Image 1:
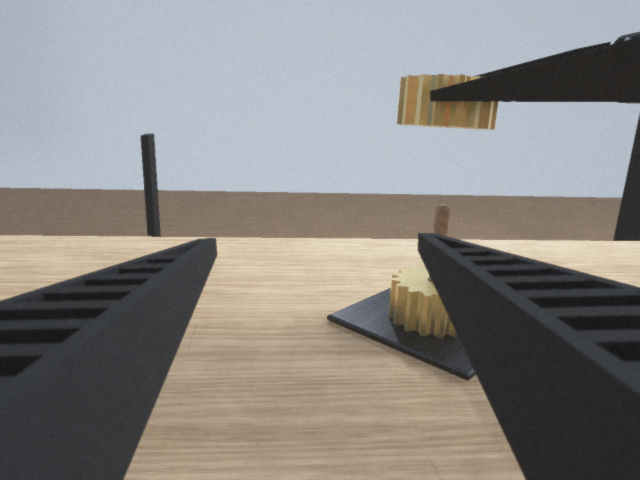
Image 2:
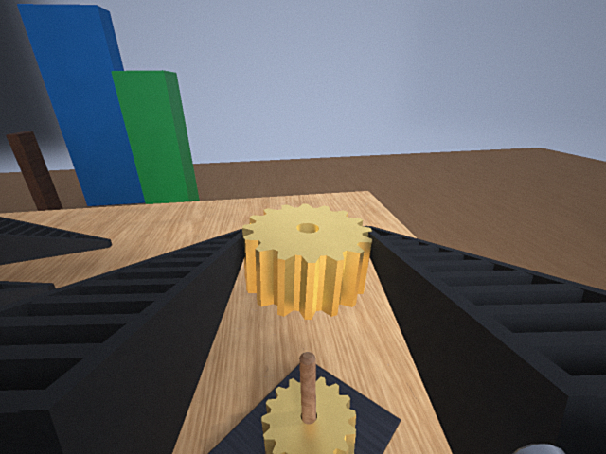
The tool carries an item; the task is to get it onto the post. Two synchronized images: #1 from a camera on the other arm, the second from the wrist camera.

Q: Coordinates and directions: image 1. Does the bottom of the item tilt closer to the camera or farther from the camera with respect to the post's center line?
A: closer

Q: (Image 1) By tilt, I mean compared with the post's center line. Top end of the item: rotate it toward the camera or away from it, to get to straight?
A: Toward

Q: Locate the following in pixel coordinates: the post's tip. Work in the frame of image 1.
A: [443, 204]

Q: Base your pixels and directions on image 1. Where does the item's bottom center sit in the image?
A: [444, 126]

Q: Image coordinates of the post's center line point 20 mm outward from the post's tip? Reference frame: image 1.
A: [447, 166]

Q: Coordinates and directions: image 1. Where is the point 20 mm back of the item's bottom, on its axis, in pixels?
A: [449, 85]

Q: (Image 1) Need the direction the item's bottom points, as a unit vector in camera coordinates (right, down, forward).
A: [-0.06, 0.97, 0.22]

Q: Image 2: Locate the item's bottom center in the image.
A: [305, 277]

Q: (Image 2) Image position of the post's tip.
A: [307, 355]

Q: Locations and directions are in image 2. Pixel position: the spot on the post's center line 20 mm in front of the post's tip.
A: [306, 321]

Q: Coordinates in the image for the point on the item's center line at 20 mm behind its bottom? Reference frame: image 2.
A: [307, 233]

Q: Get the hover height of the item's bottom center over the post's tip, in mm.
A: 39.8 mm

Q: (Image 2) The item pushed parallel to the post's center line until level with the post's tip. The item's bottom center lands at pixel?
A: [307, 349]

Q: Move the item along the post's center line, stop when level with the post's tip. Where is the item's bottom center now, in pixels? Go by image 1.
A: [436, 204]
